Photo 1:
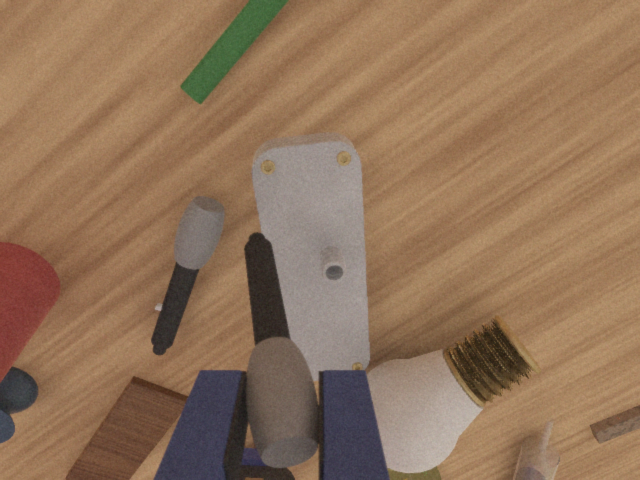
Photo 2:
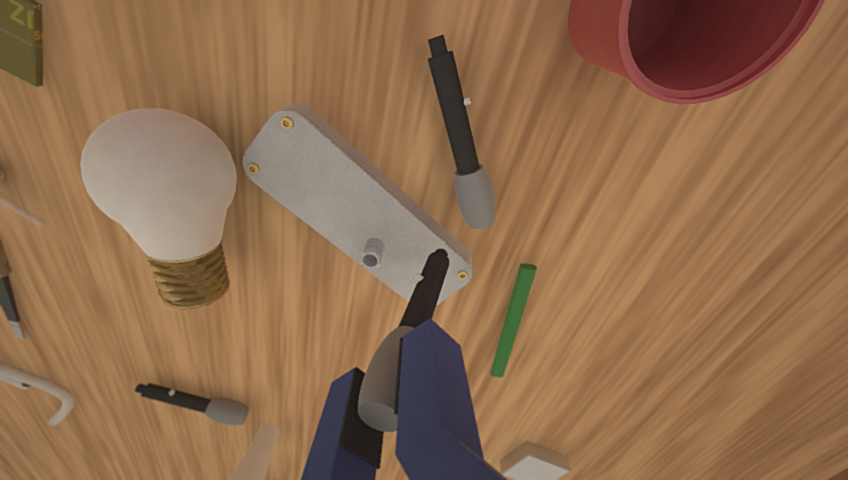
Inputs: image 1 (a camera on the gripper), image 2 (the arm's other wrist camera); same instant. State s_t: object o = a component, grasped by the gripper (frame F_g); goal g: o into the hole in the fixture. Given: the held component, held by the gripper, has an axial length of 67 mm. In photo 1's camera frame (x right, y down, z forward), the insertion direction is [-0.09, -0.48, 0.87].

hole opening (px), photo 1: (334, 272)
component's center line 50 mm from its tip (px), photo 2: (402, 356)
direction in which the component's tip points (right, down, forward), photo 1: [-0.21, -0.58, 0.79]

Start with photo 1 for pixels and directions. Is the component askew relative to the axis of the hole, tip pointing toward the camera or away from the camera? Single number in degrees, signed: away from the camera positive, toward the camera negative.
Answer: -7

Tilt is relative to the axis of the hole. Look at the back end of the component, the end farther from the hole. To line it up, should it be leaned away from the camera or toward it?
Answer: Toward it
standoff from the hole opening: 0.6 mm
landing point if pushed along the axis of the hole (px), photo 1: (256, 237)

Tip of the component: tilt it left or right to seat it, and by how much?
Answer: Right by 7°

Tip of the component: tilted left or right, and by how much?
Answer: Left by 7°
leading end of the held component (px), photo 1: (256, 238)
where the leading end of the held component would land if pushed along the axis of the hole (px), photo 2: (441, 252)

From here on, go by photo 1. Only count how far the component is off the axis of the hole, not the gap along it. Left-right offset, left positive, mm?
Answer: 23.5 mm

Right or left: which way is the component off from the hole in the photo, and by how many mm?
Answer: Left, 23.5 mm
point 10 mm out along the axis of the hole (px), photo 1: (338, 290)

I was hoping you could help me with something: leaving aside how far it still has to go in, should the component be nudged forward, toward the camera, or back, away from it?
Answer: back

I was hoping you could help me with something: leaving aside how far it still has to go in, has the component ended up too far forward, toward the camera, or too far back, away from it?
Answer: forward
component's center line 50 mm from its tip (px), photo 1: (277, 374)
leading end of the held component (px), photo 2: (441, 253)
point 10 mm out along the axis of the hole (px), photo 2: (364, 276)
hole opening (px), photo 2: (370, 260)
